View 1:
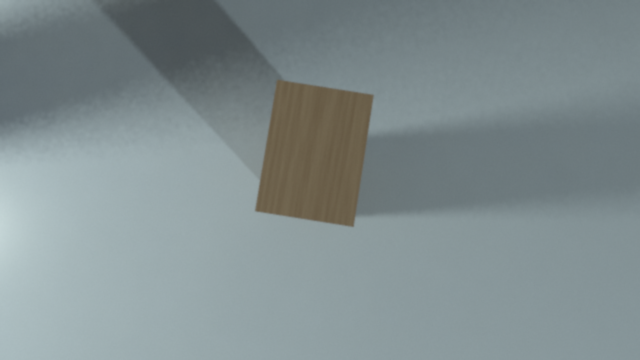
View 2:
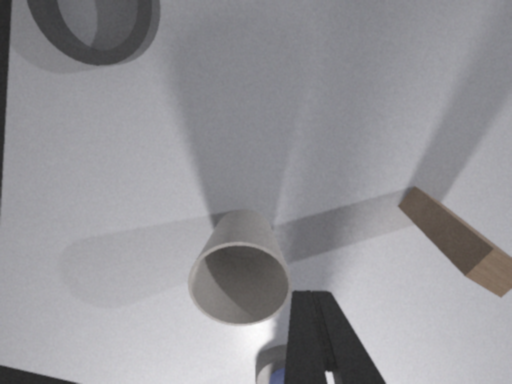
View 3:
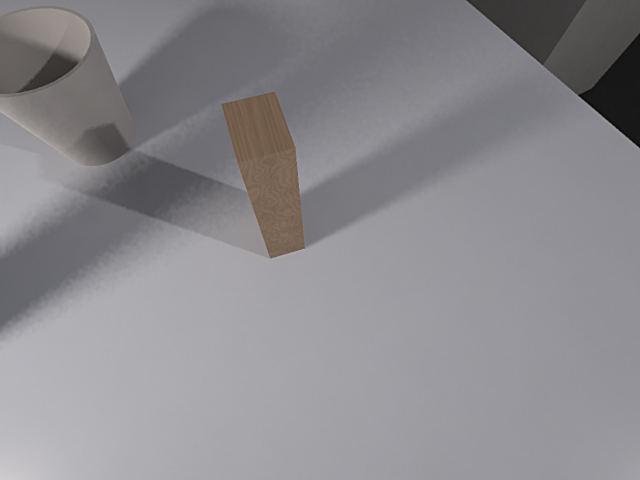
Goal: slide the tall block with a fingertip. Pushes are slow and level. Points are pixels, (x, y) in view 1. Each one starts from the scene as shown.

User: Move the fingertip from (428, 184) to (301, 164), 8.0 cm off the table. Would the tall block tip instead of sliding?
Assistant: Yes

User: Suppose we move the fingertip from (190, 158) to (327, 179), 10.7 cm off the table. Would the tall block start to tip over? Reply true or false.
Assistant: true
